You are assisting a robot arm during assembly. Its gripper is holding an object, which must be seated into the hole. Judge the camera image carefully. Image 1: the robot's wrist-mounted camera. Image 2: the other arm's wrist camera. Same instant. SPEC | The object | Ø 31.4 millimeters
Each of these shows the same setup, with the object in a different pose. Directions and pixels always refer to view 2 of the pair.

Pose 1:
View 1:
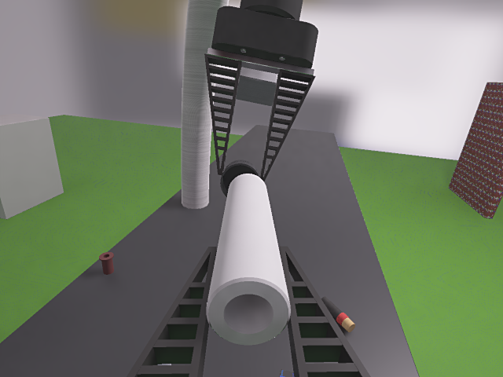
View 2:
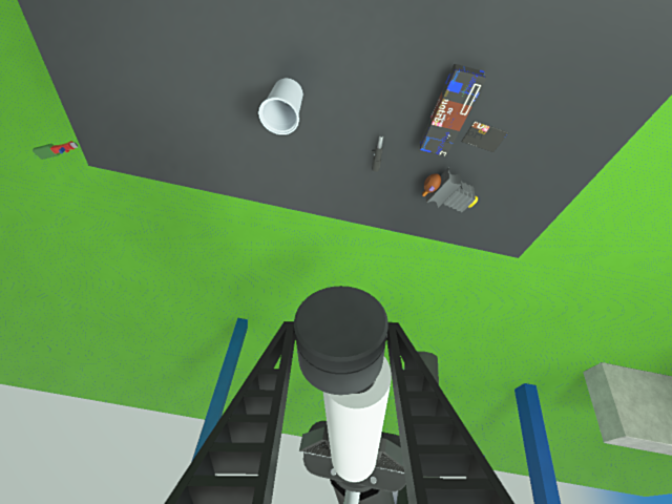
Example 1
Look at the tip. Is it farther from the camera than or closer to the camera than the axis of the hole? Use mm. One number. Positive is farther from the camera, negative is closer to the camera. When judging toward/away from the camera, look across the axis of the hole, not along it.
2
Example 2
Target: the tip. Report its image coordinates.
[356, 373]
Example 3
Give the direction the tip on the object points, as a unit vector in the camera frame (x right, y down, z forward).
[-0.02, -0.68, -0.74]

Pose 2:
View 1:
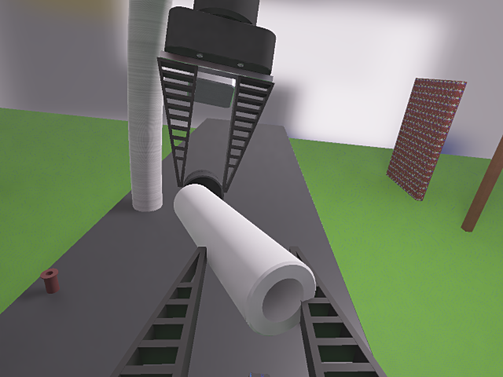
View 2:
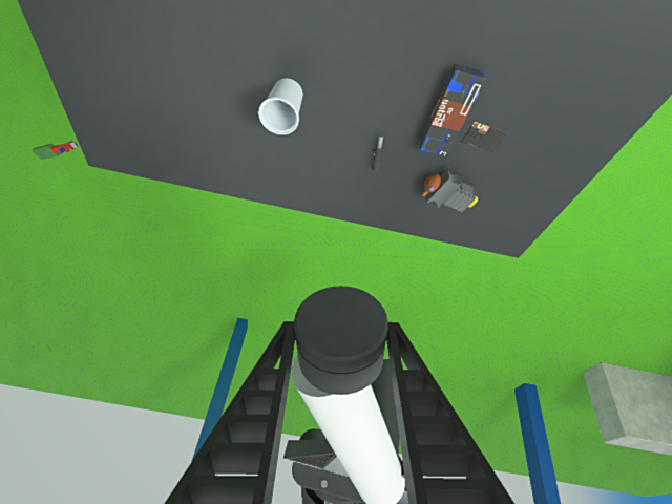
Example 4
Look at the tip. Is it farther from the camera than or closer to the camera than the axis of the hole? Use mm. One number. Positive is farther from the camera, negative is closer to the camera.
4
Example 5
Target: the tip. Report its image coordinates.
[325, 364]
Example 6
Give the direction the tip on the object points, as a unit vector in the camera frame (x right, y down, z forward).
[-0.26, -0.75, -0.60]

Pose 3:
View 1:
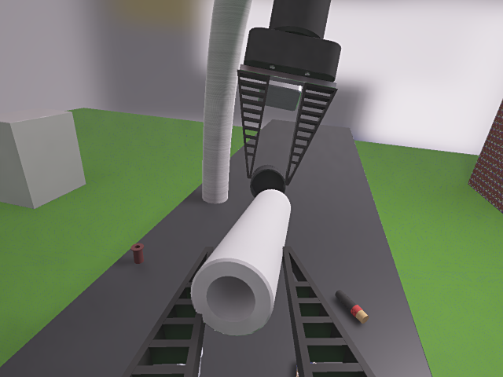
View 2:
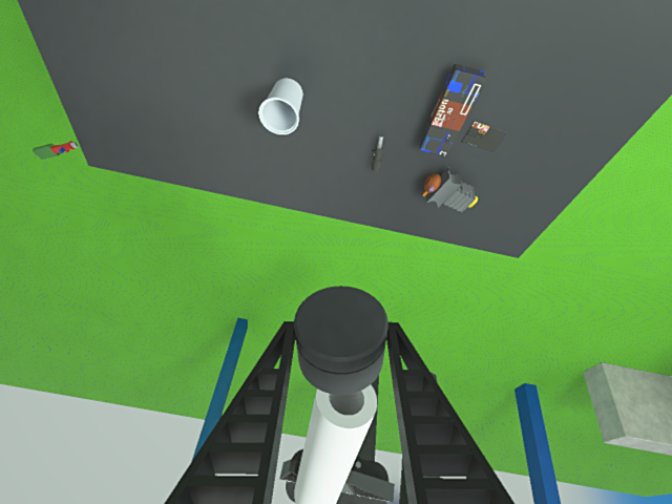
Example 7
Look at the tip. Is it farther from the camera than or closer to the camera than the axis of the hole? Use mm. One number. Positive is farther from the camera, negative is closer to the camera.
6
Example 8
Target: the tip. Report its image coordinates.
[346, 398]
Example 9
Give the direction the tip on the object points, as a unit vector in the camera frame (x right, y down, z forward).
[0.15, -0.76, -0.63]
